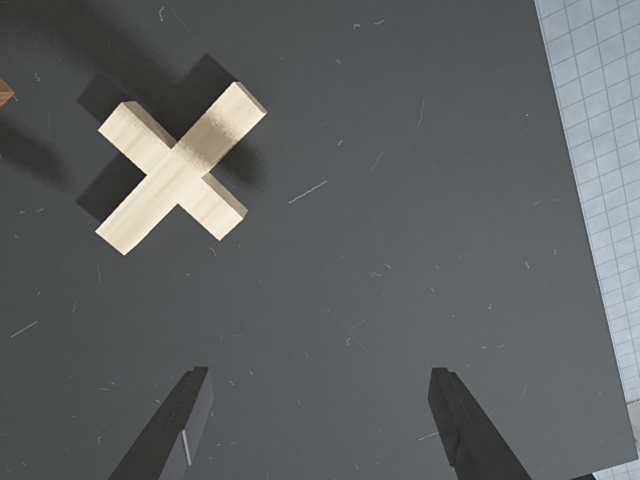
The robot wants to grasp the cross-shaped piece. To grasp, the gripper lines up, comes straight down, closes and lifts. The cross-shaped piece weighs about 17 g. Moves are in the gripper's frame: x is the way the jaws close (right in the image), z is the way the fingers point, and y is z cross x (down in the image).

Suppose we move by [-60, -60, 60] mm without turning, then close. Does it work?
Yes

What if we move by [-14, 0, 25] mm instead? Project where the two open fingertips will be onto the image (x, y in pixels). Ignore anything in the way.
[194, 337] and [378, 338]

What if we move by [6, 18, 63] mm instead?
[260, 321] and [404, 321]

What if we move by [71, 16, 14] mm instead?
[400, 387] and [590, 388]

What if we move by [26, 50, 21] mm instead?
[292, 432] and [459, 433]

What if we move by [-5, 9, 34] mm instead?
[224, 340] and [395, 341]

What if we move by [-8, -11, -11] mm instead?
[171, 381] and [416, 382]

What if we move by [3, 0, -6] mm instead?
[216, 395] and [442, 396]

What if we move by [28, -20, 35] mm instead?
[297, 283] and [479, 283]
